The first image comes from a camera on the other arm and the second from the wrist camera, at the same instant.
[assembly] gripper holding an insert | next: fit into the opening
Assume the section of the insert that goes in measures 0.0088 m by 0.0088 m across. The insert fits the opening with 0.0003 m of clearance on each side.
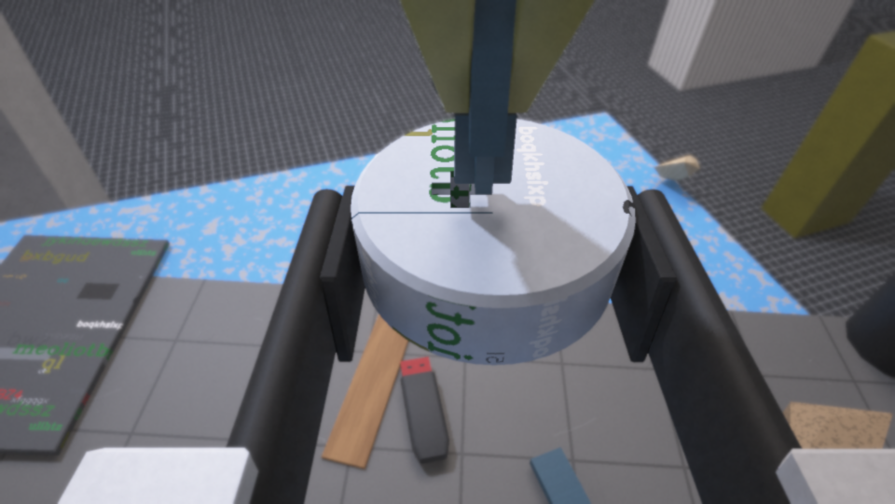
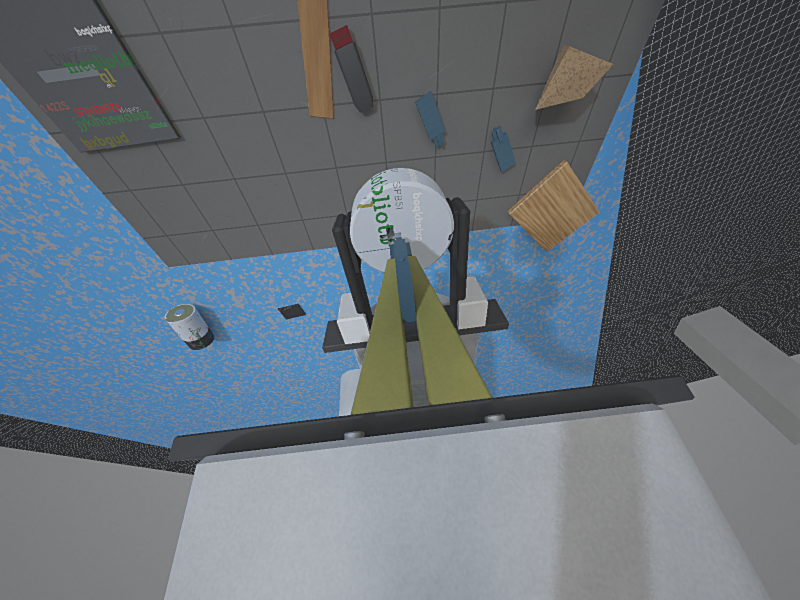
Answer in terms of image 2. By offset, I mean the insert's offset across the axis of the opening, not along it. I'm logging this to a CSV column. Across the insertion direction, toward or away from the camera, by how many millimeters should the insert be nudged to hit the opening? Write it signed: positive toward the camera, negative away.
3

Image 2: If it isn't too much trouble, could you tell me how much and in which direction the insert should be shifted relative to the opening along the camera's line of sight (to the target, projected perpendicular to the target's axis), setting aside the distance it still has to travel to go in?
3 mm toward the camera

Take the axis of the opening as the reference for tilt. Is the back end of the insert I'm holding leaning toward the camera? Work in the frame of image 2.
Yes.
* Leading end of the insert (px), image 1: [482, 179]
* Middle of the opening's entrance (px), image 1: [460, 188]
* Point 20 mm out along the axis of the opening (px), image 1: [462, 75]
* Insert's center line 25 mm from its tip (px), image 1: [490, 9]
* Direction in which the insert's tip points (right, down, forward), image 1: [0.00, 0.75, 0.67]
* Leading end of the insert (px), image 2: [399, 245]
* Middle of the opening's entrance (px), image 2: [390, 236]
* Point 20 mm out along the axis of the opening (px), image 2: [393, 264]
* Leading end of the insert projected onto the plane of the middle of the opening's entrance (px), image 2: [399, 240]
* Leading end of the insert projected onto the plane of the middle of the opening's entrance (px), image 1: [481, 199]

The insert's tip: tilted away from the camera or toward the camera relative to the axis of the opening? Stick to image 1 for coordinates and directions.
Toward

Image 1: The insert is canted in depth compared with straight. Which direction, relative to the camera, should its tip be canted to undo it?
Away from the camera

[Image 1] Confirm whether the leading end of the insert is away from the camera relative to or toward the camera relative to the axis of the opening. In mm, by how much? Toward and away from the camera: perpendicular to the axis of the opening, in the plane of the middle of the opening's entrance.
Toward, 2 mm

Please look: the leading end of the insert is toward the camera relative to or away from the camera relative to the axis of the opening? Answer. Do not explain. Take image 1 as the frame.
Toward
